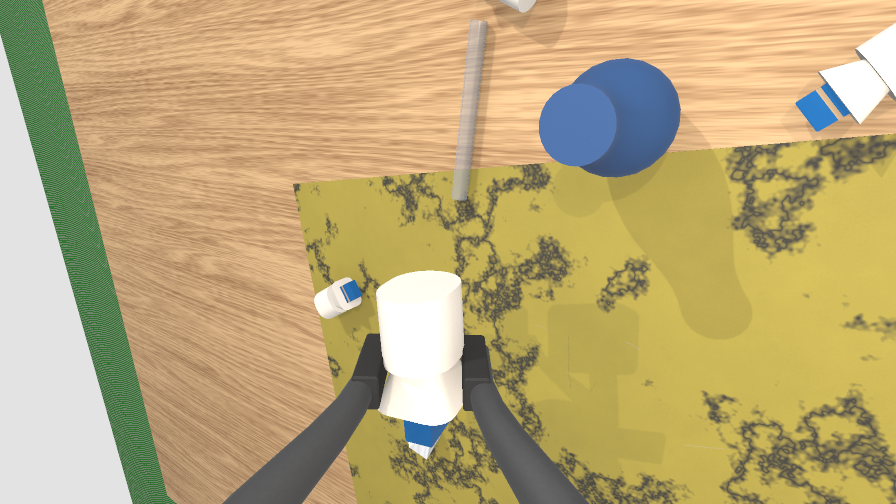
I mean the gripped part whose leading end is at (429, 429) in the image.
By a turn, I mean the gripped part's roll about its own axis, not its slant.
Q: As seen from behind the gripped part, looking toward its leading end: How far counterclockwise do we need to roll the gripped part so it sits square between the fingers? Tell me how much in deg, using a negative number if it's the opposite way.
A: 23.3
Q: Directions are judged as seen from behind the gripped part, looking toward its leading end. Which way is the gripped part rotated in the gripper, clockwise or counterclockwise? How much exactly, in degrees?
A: 23.3° clockwise
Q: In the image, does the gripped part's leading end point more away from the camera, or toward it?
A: away
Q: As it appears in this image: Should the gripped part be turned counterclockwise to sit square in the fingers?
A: yes
